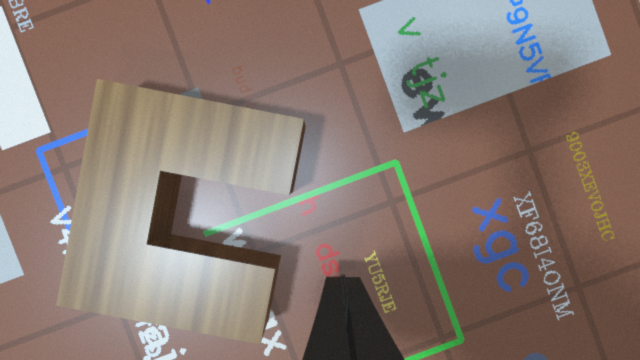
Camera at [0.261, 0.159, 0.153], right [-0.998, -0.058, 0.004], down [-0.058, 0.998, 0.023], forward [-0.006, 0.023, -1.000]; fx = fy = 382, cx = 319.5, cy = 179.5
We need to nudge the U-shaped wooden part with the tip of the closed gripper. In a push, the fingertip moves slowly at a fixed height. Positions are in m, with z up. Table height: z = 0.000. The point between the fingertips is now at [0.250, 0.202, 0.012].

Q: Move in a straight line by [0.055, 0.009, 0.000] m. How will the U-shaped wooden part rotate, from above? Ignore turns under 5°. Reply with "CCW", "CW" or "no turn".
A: CW

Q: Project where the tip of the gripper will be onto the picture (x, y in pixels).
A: [193, 303]

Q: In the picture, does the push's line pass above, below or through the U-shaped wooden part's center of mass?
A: Below it

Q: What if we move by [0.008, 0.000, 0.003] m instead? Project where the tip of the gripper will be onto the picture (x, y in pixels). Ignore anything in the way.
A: [319, 289]

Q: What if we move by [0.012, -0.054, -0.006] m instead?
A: [319, 142]

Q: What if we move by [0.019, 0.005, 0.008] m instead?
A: [289, 304]

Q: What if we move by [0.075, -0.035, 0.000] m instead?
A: [146, 182]
